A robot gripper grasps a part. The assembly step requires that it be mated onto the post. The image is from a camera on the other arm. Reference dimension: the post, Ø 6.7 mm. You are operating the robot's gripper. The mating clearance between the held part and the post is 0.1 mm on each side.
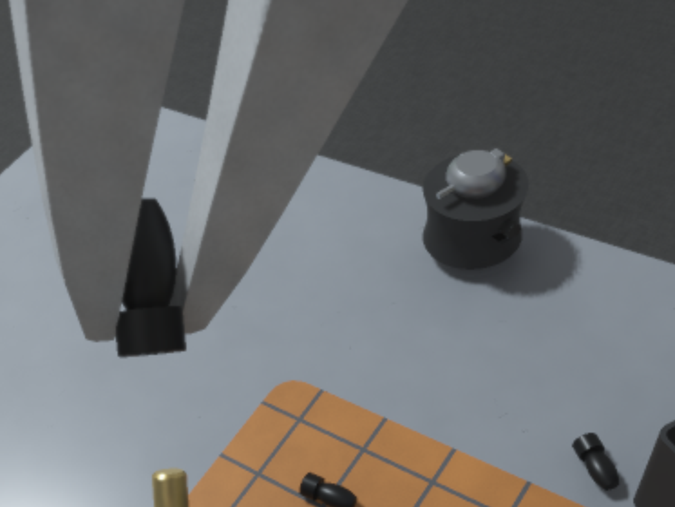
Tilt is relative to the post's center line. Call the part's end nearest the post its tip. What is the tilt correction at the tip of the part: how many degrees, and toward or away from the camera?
5° away from the camera
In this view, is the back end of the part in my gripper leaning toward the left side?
Yes
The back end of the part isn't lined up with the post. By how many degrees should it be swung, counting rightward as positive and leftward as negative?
+2°
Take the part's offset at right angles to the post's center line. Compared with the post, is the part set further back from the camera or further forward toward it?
Further back
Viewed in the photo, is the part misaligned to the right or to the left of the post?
Left
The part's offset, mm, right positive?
-1 mm
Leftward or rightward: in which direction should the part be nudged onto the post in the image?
Rightward
